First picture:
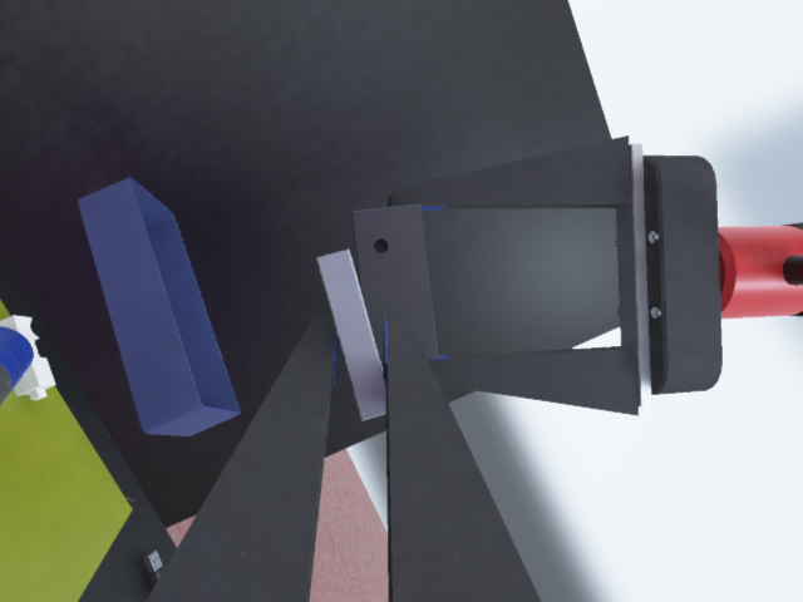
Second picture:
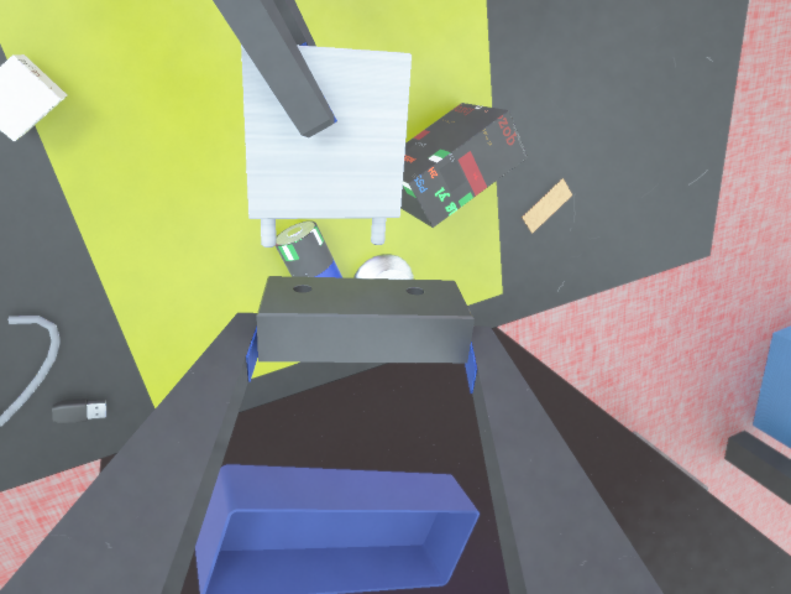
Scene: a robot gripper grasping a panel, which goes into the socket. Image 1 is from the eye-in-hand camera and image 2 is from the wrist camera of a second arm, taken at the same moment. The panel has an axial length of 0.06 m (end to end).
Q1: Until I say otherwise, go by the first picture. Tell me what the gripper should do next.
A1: Twist the panel 8.7° clockwise, as seen from its back end. Shift the panel 11.6 mm to the right and 13.0 mm toward the top of the picture. Then slide it straight in.
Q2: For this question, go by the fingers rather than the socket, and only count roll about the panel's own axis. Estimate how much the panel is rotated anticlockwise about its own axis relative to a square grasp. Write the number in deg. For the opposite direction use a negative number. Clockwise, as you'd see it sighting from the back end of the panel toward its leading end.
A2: 18.0
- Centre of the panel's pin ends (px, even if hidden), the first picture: (357, 323)
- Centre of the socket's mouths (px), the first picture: (386, 290)
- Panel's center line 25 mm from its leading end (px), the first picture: (356, 327)
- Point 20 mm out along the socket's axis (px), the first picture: (388, 290)
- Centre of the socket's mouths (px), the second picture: (359, 289)
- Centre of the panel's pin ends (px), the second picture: (324, 244)
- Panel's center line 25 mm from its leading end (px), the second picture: (325, 169)
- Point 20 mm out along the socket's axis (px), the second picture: (362, 230)
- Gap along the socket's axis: 10.4 mm
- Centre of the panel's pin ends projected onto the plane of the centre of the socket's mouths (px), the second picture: (324, 273)
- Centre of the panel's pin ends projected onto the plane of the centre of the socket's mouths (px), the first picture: (357, 322)
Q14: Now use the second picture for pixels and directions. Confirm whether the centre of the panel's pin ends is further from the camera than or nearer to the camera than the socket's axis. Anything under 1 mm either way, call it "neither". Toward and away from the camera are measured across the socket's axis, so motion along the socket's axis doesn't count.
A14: Further
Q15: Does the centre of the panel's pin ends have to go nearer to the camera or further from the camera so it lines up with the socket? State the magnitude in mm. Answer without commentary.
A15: Nearer, 12.8 mm
